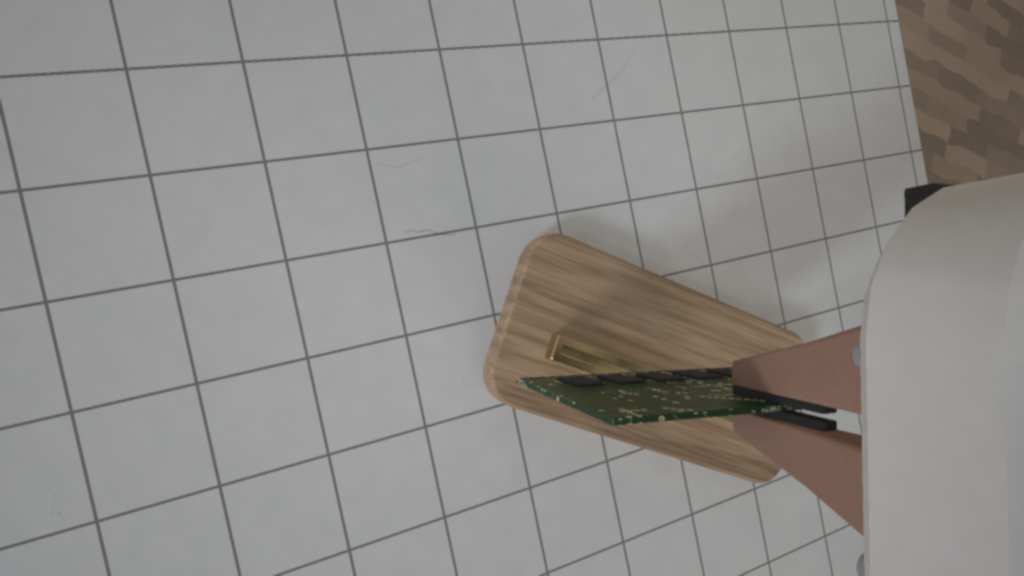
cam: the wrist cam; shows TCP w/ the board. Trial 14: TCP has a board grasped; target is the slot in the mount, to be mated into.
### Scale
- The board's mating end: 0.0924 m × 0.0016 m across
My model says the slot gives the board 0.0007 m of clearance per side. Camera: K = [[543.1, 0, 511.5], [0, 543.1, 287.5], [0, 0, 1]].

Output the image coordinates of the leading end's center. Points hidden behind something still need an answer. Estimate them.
(640, 373)
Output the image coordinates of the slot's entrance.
(669, 387)
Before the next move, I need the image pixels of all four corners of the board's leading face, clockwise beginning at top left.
(522, 377), (743, 366), (743, 370), (522, 382)
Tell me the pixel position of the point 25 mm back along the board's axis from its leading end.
(684, 384)
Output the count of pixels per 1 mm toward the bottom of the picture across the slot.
2.6
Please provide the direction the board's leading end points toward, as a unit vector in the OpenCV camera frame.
[-0.31, 0.02, 0.95]
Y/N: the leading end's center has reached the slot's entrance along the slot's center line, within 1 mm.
No
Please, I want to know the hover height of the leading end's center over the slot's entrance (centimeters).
1.1
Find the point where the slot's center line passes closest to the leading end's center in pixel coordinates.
(687, 391)
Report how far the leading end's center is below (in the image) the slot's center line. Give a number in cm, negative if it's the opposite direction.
-0.3
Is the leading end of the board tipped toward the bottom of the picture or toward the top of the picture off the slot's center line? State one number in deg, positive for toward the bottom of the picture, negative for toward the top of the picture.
-1
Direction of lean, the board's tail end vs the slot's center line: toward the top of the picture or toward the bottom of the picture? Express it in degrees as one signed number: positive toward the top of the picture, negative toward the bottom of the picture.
-1
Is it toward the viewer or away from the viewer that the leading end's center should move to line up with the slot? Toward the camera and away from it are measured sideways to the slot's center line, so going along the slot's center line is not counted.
Away
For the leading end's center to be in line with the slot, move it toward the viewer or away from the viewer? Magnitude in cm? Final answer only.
2.0 cm away
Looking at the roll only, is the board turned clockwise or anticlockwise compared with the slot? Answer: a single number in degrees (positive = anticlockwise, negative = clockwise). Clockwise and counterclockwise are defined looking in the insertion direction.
20
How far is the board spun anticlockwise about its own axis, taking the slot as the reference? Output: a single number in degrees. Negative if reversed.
20
